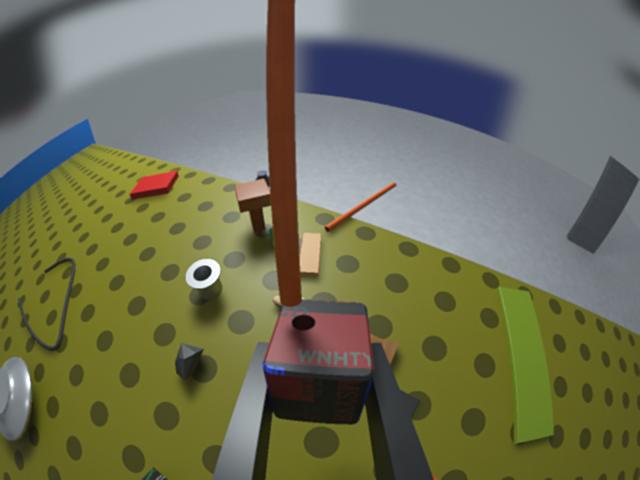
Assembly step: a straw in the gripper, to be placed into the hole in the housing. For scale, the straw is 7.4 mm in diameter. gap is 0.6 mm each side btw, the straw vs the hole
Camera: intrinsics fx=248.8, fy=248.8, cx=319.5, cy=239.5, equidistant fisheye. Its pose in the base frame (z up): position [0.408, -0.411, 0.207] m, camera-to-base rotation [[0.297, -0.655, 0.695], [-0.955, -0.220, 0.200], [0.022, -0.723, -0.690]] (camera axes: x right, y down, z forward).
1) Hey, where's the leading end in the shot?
(290, 300)
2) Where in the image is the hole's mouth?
(303, 322)
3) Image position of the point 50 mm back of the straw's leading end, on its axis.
(281, 139)
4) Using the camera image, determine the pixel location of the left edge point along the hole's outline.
(291, 322)
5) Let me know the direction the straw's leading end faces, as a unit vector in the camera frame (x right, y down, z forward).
[0.01, 0.92, 0.40]
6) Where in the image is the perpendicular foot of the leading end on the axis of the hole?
(303, 301)
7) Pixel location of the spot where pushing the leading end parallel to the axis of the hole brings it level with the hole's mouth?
(292, 321)
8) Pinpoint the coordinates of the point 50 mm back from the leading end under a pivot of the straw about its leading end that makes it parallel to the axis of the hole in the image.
(287, 139)
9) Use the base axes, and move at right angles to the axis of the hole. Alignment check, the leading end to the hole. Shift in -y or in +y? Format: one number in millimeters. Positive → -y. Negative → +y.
4
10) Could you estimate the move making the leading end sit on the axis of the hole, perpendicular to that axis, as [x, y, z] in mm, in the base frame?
[0.8, -4.0, 0.1]
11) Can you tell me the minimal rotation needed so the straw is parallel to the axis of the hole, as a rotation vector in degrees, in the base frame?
[1, 1, -1]
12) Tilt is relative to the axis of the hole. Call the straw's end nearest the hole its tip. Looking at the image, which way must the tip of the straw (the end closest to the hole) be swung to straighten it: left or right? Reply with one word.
left
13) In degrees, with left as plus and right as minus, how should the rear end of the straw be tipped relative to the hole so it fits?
-2°
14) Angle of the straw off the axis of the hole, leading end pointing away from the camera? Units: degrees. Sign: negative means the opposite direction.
1
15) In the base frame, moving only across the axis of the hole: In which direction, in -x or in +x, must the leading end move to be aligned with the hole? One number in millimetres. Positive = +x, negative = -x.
1
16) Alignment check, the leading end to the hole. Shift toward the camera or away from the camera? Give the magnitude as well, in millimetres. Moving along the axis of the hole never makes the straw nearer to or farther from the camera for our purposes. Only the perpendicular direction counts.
Toward, 1 mm
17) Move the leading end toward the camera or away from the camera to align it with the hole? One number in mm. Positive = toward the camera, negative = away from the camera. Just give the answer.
1
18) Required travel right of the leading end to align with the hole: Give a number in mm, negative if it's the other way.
4
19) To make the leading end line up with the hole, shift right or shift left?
Right
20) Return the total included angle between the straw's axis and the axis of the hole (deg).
2°
